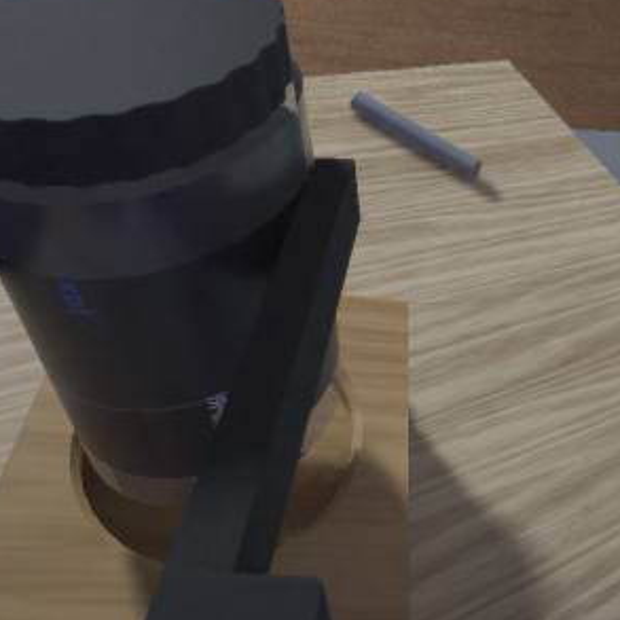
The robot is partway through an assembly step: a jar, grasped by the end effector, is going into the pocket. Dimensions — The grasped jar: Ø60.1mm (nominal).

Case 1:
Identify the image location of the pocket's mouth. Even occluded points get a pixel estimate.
(225, 427)
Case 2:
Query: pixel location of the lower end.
(219, 392)
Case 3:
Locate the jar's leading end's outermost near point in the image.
(210, 501)
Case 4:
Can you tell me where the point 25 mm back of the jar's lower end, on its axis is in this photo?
(199, 323)
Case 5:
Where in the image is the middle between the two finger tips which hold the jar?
(174, 180)
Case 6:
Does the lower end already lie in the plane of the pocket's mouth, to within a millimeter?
No
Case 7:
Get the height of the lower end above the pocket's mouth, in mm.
15
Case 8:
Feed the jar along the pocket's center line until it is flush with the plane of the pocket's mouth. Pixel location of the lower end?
(217, 426)
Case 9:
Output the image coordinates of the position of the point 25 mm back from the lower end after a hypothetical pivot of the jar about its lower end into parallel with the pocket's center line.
(223, 327)
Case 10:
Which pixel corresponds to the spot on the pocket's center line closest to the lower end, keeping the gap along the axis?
(227, 394)
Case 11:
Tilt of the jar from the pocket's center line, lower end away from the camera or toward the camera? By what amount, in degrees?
4.0° toward
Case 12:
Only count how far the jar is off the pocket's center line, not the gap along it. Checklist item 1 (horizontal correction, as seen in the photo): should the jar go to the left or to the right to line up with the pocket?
Right
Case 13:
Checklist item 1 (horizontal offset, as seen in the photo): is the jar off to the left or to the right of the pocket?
Left
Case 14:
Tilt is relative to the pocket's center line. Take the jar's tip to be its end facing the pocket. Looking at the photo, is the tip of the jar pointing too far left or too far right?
It's pointing too far right.
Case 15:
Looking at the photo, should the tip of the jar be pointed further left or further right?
It should be pointed further left.
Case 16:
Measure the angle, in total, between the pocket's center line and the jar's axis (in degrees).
12.7
